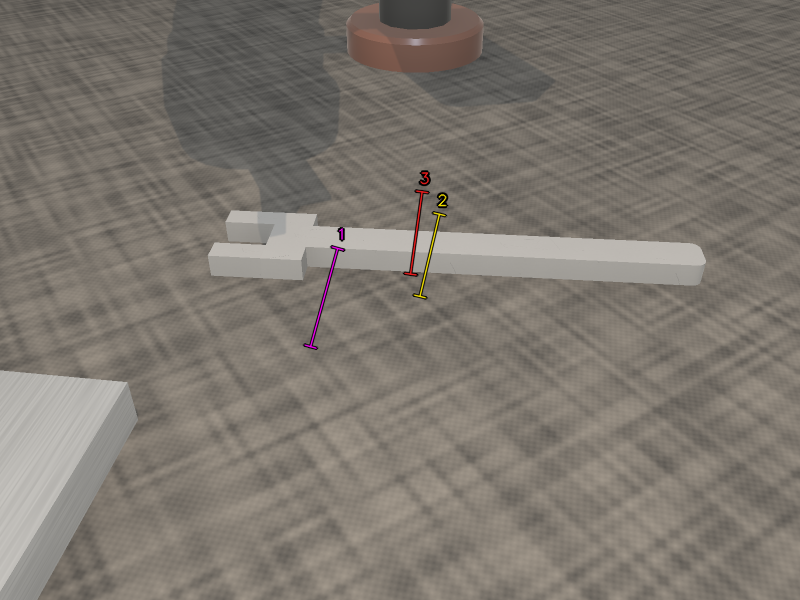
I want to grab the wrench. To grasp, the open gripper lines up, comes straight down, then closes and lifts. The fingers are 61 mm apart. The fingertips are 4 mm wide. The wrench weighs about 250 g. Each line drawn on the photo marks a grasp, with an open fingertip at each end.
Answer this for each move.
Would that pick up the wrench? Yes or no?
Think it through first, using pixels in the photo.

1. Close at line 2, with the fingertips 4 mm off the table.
Open fingertips: [419, 296] and [439, 214]
Way in: clear.
The fingers overlap it by 6 mm from their tips.
Width at the pads: 15 mm
Once gripped, the pads press on it head-on.
Weight: about 250 g
Center of mass: [433, 251], 2 mm horizontally from the middle of where it's gripped
The pads can hold that.
Answer: Yes
